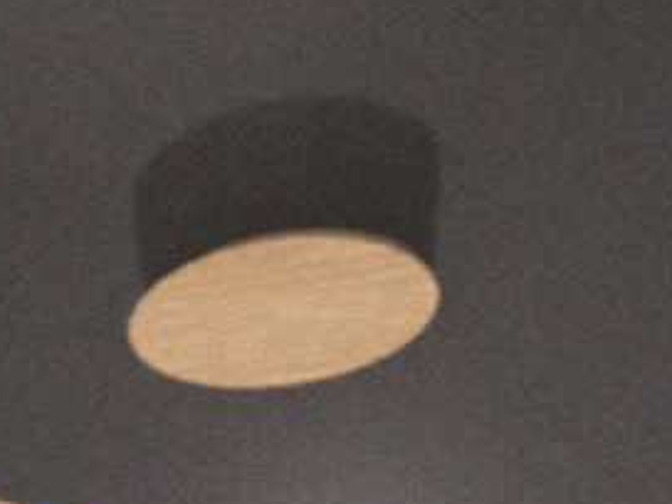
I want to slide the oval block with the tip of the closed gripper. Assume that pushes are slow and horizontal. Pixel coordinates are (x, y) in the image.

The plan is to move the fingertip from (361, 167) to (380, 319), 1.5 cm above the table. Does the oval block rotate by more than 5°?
Yes.
